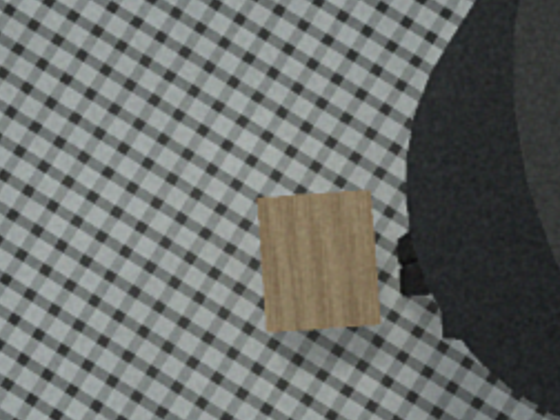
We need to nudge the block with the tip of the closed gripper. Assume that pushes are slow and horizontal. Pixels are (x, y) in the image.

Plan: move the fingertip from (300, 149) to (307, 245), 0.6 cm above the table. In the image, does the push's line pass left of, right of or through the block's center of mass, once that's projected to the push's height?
Through it

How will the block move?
It slides along with almost no turn.
